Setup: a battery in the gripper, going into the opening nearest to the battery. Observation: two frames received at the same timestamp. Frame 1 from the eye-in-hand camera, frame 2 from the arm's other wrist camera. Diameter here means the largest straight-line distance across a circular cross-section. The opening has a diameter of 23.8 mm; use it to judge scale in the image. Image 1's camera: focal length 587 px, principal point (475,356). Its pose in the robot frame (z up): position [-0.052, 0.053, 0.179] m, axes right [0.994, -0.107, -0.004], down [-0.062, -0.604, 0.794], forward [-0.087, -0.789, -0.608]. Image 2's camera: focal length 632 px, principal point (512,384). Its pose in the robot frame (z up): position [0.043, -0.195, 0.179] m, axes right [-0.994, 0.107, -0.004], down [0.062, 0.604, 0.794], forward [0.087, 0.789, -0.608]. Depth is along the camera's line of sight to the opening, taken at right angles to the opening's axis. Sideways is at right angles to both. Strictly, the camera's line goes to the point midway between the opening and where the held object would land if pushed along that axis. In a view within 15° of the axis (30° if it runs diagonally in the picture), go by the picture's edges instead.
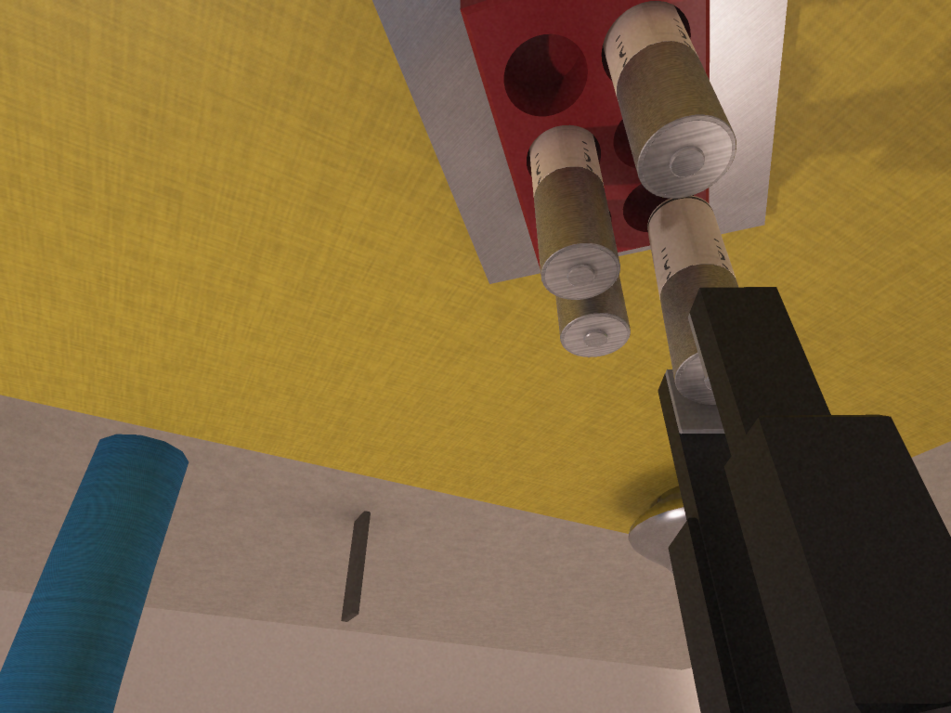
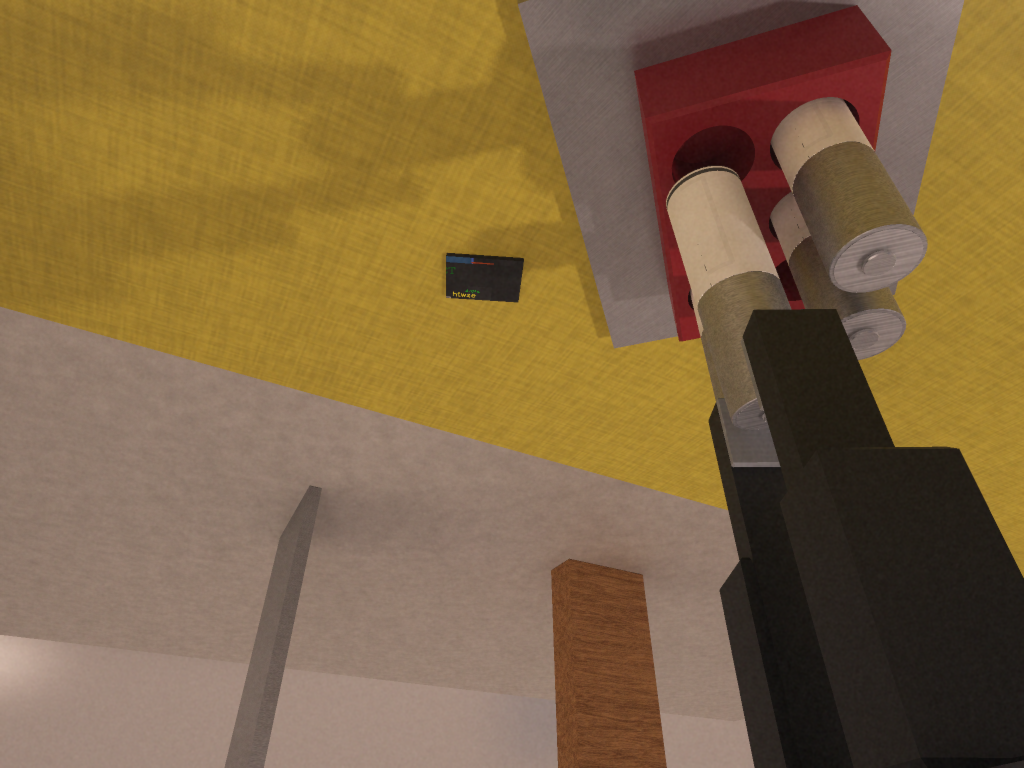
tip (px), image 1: (680,223)
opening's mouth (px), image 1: (657,205)
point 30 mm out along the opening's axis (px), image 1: (675,266)
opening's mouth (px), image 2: (712,163)
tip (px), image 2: (702,194)
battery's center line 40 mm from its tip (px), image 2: (742,307)
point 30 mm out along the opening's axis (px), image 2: (734,229)
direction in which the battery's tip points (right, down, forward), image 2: [-0.10, -0.86, 0.49]
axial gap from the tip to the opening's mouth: 12 mm
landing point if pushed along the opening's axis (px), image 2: (695,169)
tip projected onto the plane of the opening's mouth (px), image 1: (673,200)
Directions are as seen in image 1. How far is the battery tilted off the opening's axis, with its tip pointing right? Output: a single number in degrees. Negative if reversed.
2
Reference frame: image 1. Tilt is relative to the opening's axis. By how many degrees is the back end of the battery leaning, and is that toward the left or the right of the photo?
2°, toward the left.
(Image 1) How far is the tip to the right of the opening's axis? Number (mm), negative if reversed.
5
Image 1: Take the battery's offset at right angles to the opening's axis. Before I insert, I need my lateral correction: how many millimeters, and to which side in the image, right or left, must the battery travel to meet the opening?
5 mm, left
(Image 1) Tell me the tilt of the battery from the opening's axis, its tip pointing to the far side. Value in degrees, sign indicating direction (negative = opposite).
9
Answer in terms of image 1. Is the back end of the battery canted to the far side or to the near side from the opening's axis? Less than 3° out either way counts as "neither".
near side
